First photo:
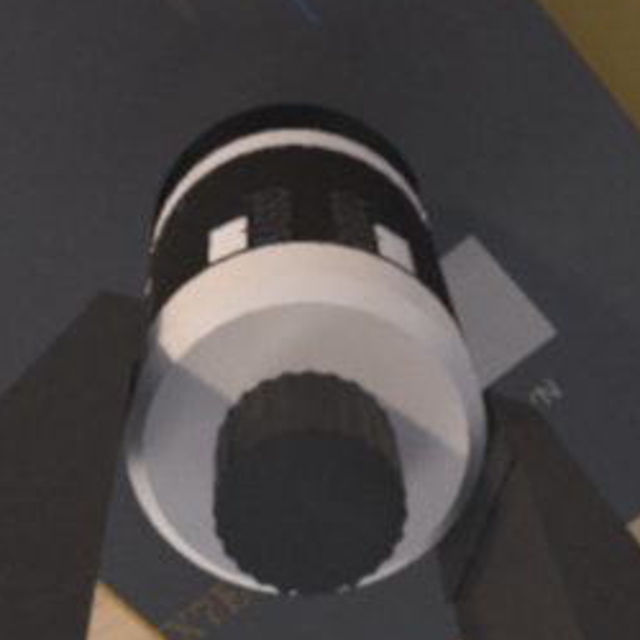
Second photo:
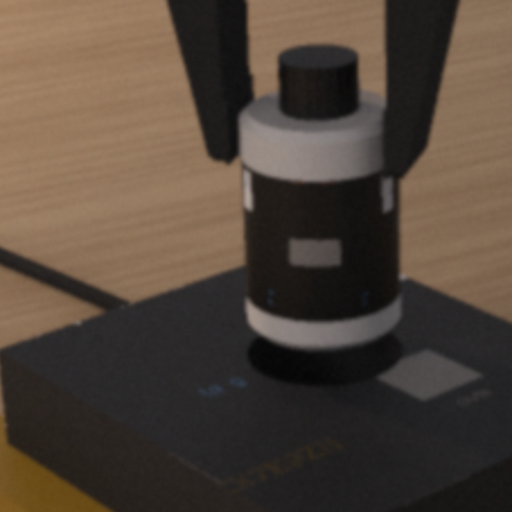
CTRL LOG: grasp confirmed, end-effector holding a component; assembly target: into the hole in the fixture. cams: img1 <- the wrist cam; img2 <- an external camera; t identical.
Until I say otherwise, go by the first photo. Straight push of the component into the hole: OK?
Yes. It's lined up and straight, so push it straight in.
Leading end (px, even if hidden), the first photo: (292, 261)
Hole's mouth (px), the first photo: (290, 239)
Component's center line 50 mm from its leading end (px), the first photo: (305, 440)
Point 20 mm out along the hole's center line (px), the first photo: (293, 295)
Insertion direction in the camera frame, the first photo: [-0.02, -0.45, 0.89]
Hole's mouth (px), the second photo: (324, 351)
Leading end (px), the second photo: (324, 320)
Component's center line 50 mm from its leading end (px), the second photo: (319, 118)
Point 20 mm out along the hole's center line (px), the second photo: (322, 274)
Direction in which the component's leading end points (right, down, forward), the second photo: [0.02, 0.87, 0.49]
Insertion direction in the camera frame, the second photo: [0.03, 0.87, 0.49]
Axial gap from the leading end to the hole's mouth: 8 mm
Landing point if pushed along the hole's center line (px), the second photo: (325, 351)
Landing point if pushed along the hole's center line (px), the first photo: (291, 240)
